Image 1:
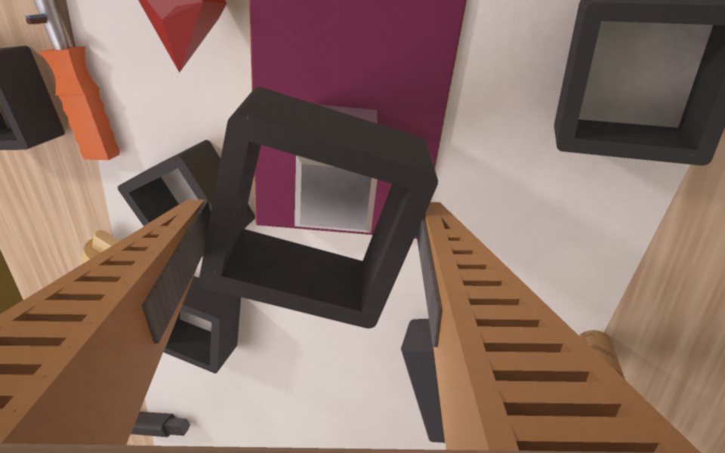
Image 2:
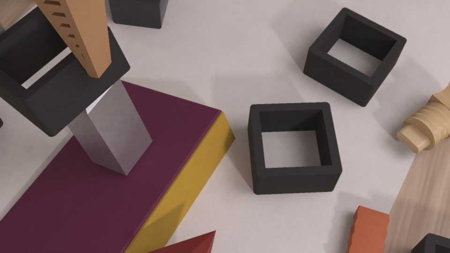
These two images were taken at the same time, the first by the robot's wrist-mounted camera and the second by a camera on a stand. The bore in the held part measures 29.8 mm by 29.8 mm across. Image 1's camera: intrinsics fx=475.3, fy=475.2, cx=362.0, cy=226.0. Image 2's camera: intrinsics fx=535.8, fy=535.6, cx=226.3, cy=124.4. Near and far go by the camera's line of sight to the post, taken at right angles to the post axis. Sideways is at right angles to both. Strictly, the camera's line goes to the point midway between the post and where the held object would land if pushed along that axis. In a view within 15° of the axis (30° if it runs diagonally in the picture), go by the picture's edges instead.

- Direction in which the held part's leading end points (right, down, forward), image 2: [0.23, 0.61, 0.76]

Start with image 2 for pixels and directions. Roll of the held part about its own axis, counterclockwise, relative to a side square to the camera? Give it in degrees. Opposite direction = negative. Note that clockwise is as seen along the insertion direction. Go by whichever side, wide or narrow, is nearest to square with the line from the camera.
13.7
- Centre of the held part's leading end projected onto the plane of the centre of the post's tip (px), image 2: (77, 102)

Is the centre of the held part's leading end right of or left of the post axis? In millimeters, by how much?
5 mm left

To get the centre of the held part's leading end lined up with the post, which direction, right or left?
Right
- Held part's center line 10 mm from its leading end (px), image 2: (51, 63)
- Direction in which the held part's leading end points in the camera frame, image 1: [0.01, -0.50, 0.87]
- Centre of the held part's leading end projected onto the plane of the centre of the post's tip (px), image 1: (323, 170)
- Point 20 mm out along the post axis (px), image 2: (60, 49)

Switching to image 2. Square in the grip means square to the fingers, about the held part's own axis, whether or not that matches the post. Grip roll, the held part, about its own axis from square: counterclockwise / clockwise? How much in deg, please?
17.5 degrees clockwise
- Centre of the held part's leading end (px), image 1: (319, 191)
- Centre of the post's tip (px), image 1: (334, 198)
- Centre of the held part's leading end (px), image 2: (64, 81)

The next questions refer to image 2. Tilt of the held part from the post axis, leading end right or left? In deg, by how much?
1.4 degrees right

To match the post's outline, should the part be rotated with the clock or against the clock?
against

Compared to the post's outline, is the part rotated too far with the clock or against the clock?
with
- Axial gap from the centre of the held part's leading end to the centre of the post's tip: 11 mm
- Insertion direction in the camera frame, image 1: [0.01, -0.52, 0.85]
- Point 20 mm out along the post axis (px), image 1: (329, 241)
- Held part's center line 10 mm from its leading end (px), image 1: (315, 212)

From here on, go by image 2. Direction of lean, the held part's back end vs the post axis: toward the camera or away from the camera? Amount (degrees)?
0.7 degrees toward

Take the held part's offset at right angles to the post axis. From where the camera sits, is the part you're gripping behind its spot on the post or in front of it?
In front

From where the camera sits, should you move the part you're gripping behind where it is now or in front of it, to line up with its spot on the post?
Behind
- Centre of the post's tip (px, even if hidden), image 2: (83, 86)
